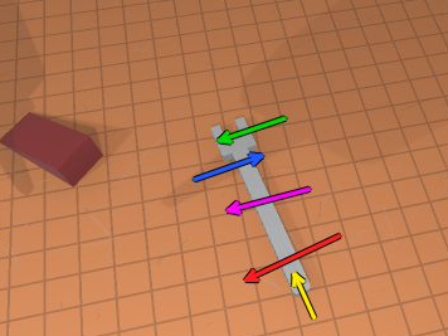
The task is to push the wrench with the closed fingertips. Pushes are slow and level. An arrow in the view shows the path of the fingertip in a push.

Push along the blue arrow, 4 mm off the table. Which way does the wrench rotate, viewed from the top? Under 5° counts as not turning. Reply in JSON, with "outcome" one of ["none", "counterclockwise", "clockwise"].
{"outcome": "clockwise"}
